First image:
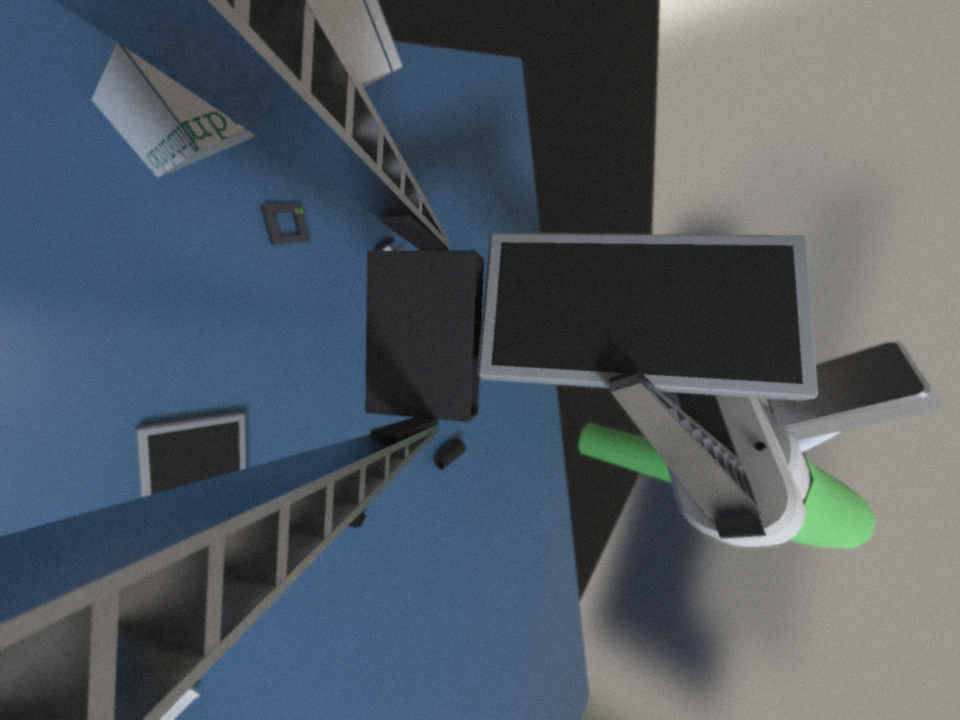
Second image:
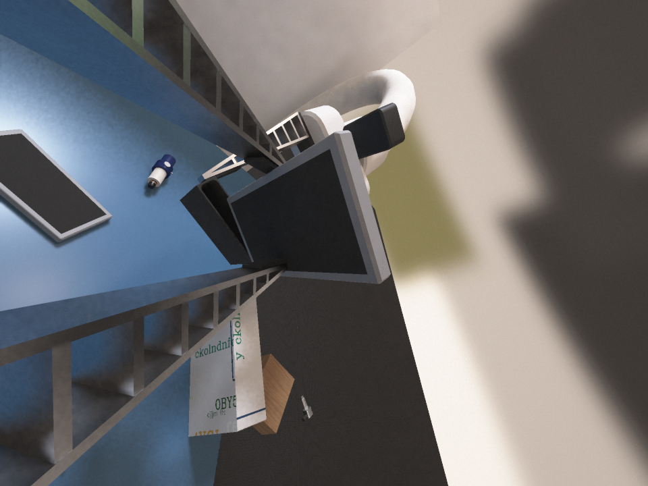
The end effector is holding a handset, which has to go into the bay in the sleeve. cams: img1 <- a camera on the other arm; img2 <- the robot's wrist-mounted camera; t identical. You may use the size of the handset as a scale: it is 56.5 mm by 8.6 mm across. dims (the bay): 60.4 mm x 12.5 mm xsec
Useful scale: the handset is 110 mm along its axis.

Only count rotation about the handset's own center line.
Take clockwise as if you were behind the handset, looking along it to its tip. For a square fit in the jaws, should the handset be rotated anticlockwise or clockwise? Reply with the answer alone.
clockwise
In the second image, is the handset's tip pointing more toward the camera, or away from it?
away
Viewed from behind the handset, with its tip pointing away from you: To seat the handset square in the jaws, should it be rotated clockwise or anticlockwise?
clockwise
